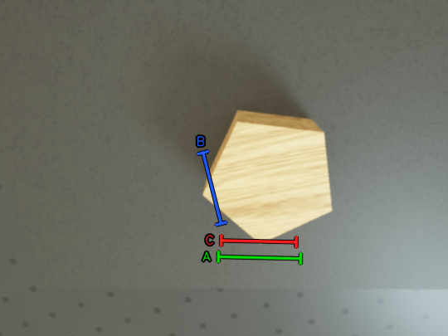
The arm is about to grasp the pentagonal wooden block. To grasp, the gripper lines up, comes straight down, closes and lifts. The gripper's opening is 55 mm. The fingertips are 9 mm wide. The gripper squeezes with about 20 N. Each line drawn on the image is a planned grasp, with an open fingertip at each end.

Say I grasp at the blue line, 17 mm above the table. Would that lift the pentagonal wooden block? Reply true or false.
false
